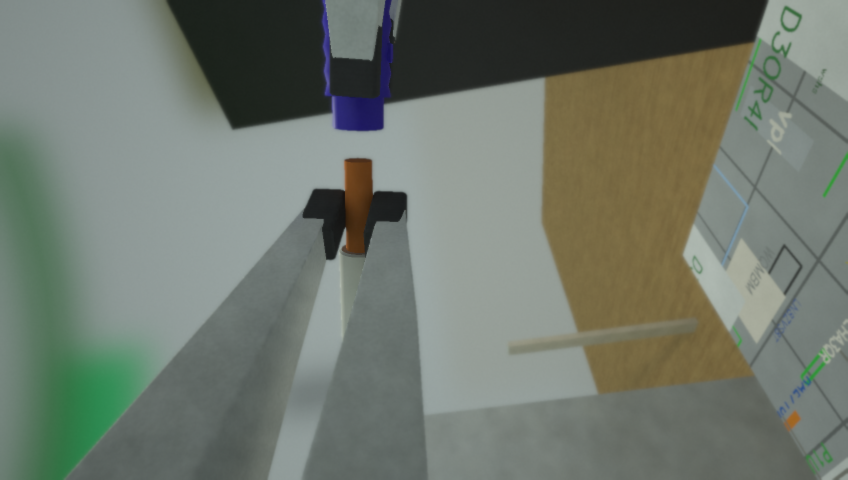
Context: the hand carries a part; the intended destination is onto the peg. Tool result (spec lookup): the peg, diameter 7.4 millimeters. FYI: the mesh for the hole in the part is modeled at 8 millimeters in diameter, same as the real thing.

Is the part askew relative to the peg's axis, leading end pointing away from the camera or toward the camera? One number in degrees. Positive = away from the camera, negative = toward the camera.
0

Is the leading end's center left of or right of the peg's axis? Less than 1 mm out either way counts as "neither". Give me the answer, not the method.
neither

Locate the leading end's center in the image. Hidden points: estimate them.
[358, 128]

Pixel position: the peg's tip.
[358, 160]

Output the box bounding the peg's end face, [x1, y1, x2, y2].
[344, 157, 372, 162]

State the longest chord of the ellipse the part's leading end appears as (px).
51

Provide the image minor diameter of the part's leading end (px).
6

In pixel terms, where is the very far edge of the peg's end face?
[358, 157]

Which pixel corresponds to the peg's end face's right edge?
[372, 160]

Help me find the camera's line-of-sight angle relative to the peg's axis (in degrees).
80

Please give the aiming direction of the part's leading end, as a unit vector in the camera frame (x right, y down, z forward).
[-0.03, 0.95, 0.32]

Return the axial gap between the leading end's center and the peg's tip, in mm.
8.2

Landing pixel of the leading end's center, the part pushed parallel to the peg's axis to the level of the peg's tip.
[359, 160]
